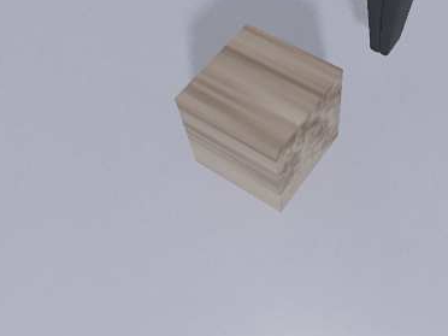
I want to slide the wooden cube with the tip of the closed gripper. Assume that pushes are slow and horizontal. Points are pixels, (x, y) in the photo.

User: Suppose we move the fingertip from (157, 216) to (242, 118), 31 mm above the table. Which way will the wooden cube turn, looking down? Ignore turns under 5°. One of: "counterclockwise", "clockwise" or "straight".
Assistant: straight
